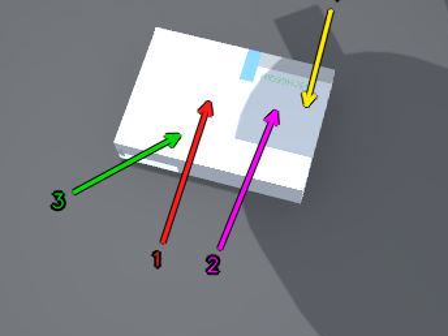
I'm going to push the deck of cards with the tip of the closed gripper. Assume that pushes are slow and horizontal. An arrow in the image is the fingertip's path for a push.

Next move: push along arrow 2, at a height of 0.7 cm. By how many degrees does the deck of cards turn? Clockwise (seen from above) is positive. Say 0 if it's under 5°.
-44

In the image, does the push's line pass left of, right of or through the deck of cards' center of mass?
Right of it

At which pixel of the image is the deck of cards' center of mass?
(227, 113)
